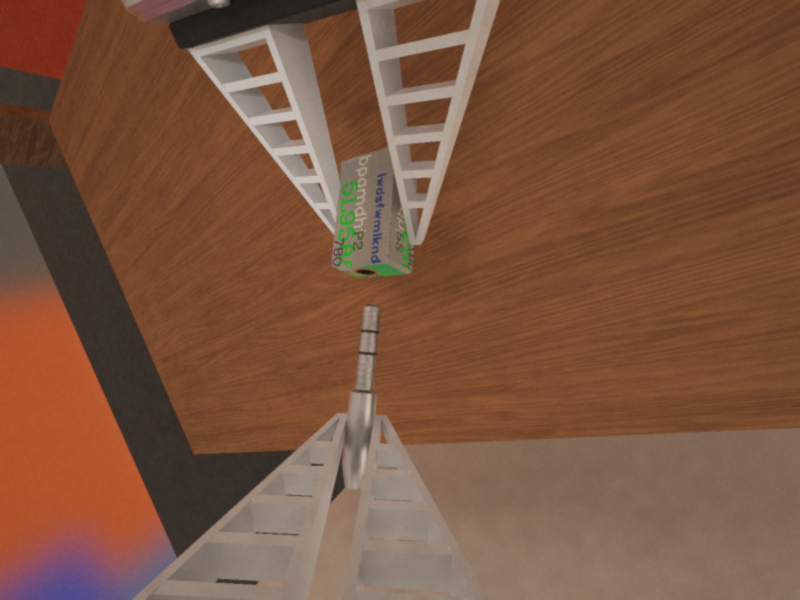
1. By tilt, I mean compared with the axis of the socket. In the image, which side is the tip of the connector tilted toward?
Right
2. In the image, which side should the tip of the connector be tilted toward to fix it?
Left
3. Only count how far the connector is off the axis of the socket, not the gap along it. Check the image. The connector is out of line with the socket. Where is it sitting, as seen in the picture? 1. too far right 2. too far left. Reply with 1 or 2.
1
